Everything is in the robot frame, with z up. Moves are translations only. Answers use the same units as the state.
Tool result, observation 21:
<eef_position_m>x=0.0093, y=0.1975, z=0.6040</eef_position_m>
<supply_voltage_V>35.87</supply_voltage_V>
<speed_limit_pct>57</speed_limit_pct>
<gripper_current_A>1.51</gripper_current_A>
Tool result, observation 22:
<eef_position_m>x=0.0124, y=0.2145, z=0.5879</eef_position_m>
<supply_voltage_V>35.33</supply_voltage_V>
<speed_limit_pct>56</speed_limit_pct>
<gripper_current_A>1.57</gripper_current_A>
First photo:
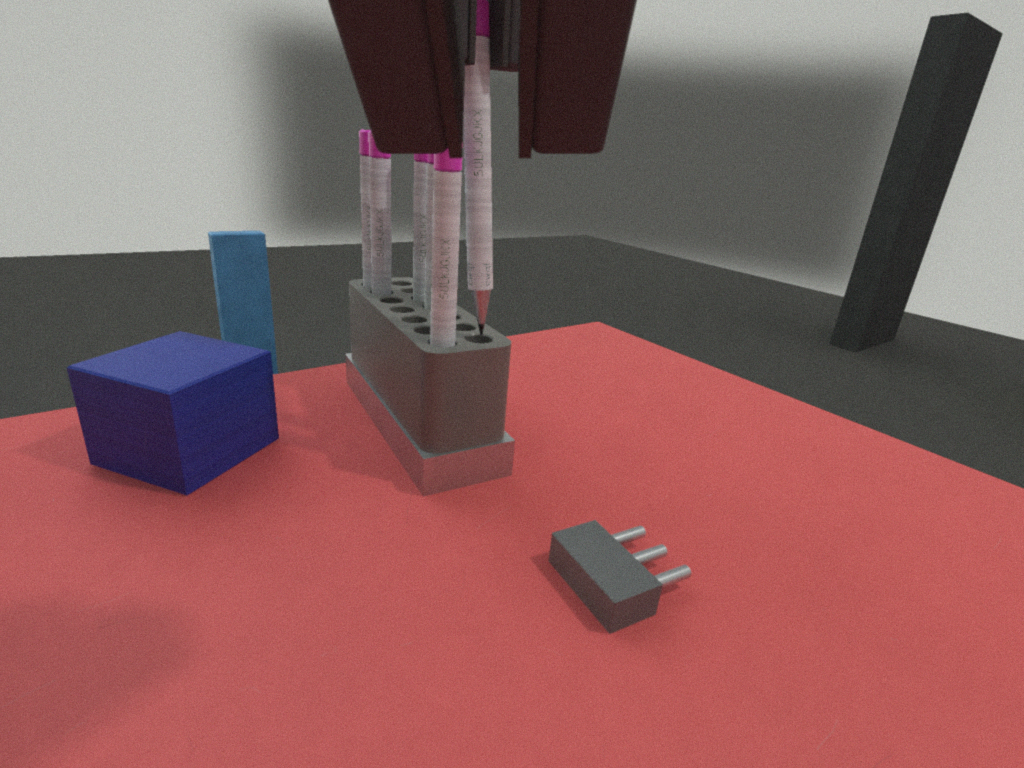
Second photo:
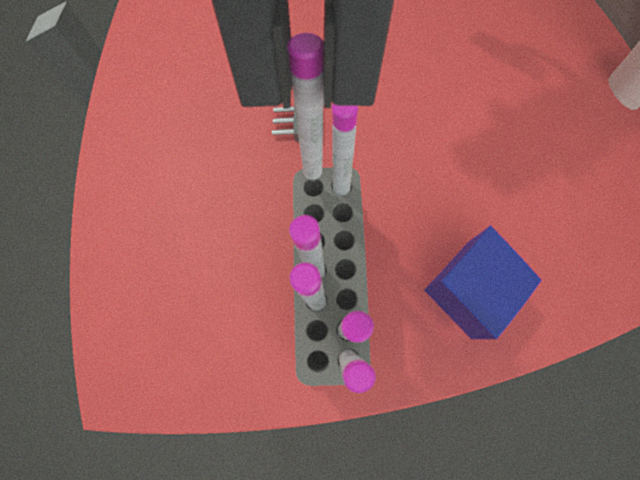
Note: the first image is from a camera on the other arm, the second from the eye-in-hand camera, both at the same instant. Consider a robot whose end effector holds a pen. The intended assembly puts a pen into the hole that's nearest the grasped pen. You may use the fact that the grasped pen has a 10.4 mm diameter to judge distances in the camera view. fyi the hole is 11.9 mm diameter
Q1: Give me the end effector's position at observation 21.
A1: x=0.0093, y=0.1975, z=0.6040
